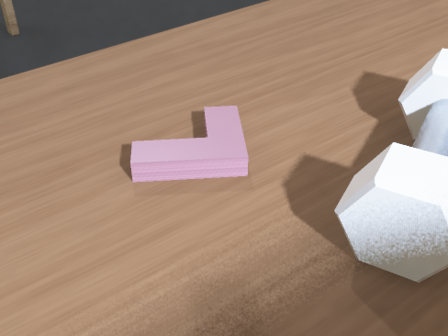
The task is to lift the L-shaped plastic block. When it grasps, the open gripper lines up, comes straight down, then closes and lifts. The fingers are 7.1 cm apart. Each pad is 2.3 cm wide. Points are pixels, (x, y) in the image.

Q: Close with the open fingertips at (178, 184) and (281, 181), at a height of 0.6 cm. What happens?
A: A finger hits the L-shaped plastic block on the way in.
